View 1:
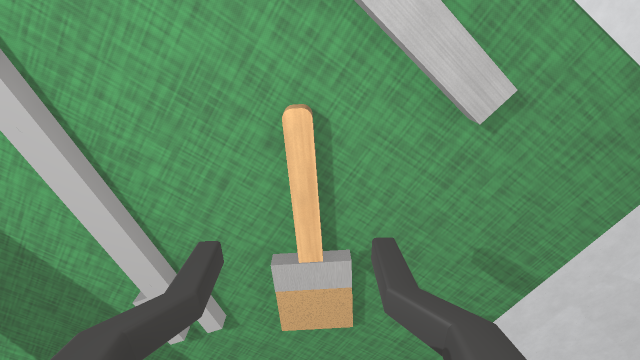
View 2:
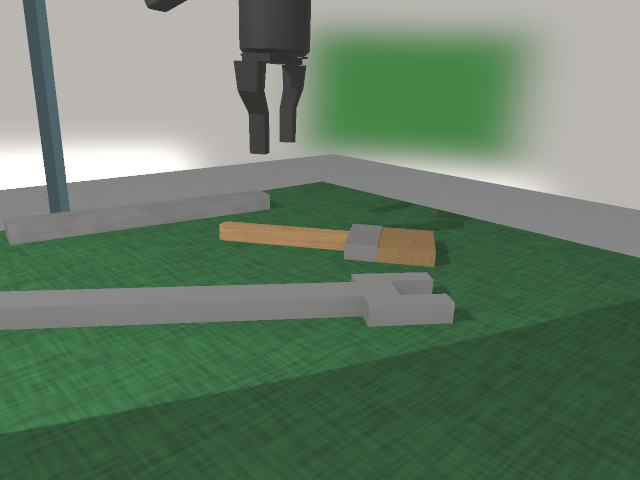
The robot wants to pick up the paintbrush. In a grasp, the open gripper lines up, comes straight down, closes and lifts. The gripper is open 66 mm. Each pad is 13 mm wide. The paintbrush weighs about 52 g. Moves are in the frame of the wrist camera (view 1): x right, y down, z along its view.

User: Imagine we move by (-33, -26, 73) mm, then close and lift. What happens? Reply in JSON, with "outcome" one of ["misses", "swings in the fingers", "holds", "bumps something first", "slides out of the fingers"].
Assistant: {"outcome": "bumps something first"}
